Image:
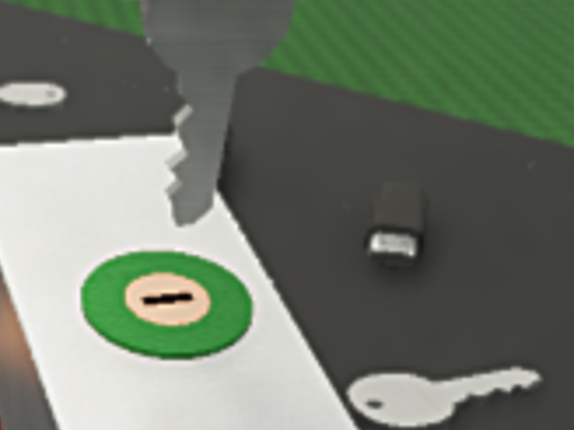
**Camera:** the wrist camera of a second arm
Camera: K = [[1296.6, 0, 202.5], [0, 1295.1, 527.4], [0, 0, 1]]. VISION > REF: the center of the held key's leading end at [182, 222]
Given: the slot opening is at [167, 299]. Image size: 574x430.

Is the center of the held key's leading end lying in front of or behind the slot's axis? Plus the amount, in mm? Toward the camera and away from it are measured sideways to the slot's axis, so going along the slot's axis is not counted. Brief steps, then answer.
Tip at [182, 222], slot at [167, 299]
Gap along the axis ≈ 17.7 mm
Pushed straight in, it lands at [172, 310]
Its miss has a component of 10.2 px toward the viewer
Scale that way ≈ 3.37 px/mm
Offset = 10.2 / 3.37 = 3.0 mm
So: In front, 3.0 mm
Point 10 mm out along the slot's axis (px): [172, 251]
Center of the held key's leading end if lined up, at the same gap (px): [176, 211]
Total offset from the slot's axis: 3.2 mm
